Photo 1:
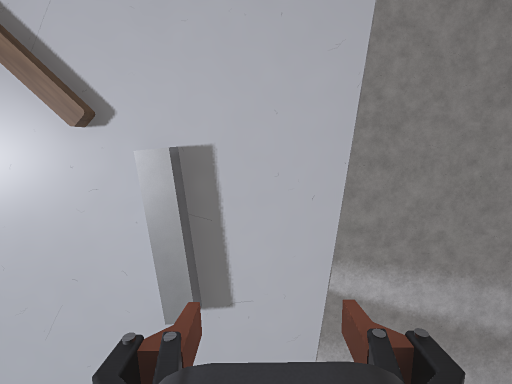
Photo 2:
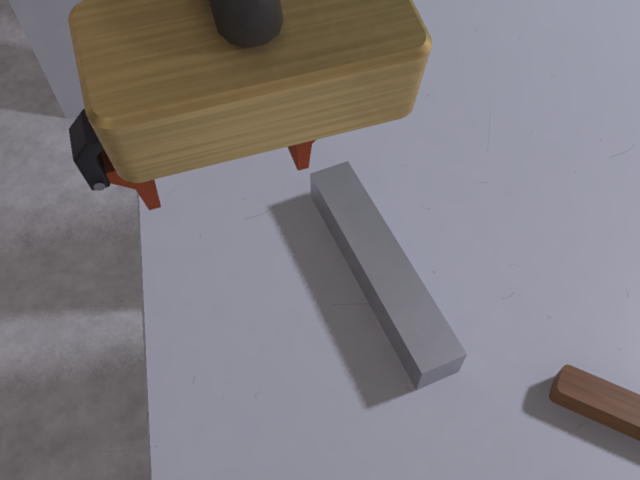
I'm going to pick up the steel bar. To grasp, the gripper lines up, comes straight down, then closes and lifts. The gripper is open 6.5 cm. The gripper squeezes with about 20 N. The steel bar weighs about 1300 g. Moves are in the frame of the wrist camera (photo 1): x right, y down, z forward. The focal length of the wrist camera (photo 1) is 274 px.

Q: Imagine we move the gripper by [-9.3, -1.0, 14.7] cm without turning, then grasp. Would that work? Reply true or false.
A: true

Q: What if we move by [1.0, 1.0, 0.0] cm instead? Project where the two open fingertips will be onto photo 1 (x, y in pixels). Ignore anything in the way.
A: [223, 341] and [364, 339]

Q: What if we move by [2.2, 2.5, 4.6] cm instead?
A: [251, 323] and [354, 322]

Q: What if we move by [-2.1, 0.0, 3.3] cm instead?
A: [176, 292] and [287, 290]
